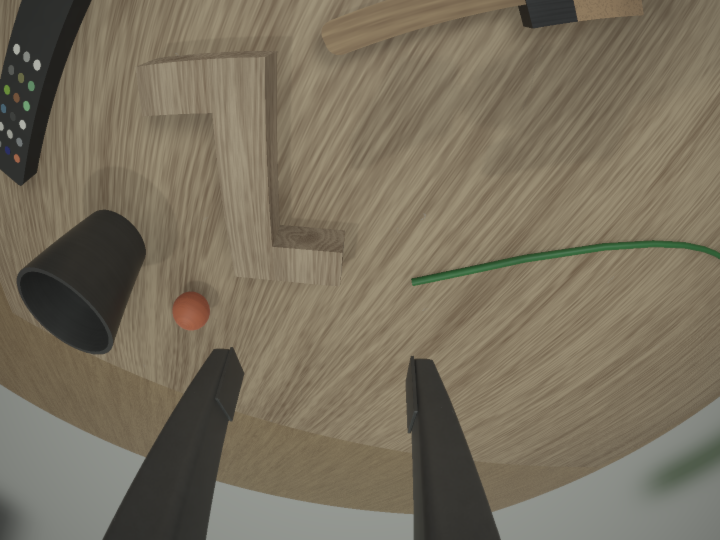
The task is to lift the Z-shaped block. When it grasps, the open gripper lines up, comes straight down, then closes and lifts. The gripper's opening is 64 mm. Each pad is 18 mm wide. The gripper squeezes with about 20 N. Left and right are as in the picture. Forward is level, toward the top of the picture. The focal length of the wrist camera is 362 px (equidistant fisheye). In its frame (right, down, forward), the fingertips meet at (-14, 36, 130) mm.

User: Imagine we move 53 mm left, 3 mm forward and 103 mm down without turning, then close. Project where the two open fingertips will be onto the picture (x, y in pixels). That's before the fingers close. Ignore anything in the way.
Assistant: (203, 210) and (304, 209)

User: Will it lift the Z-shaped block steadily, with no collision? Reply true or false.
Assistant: true
